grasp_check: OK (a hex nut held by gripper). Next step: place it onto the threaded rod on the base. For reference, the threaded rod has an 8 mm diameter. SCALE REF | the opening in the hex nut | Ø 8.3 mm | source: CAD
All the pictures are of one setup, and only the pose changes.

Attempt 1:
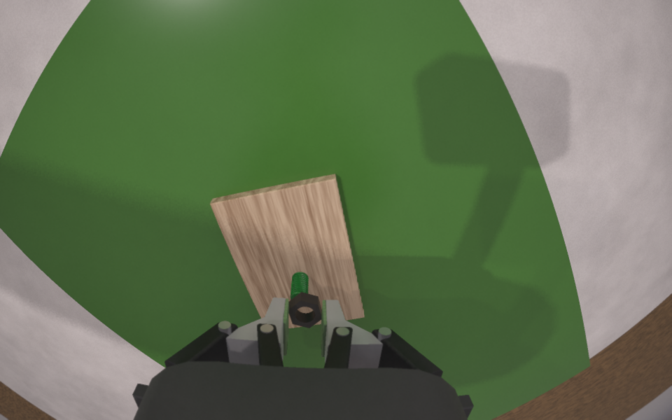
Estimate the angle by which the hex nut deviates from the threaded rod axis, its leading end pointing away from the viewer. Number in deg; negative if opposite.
11
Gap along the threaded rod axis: 0.0038 m

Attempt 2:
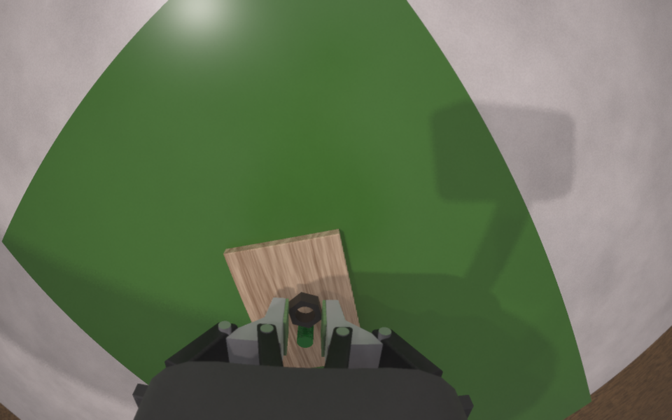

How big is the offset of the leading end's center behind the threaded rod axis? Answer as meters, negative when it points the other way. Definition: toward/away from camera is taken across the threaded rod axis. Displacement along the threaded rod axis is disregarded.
-0.0237

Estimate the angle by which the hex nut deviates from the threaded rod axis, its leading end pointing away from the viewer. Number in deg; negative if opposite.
4
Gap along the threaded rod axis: 0.0006 m
